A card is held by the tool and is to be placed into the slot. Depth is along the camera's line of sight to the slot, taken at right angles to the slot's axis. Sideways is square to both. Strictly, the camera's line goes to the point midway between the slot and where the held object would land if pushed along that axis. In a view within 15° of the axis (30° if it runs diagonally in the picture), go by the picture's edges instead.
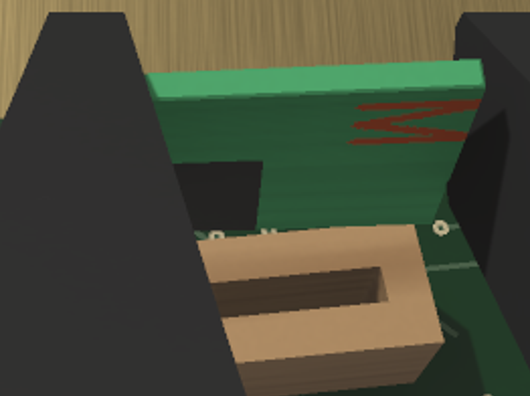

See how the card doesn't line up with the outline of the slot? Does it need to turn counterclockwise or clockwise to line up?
counterclockwise

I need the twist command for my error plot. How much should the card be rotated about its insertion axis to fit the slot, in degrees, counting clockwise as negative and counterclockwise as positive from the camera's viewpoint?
6°

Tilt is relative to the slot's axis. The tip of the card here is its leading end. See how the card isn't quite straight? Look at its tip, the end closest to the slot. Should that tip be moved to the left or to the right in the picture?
Left

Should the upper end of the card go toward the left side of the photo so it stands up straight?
No

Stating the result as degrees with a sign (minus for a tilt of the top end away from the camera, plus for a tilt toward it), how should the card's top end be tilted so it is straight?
-6°

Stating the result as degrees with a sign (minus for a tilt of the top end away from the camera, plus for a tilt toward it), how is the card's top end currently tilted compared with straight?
+6°

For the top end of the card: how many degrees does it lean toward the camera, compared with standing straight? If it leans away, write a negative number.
+6°

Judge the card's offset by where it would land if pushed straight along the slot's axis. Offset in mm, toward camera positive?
2.4 mm

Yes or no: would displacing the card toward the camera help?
No

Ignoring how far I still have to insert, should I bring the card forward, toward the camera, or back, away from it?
I should bring it back.
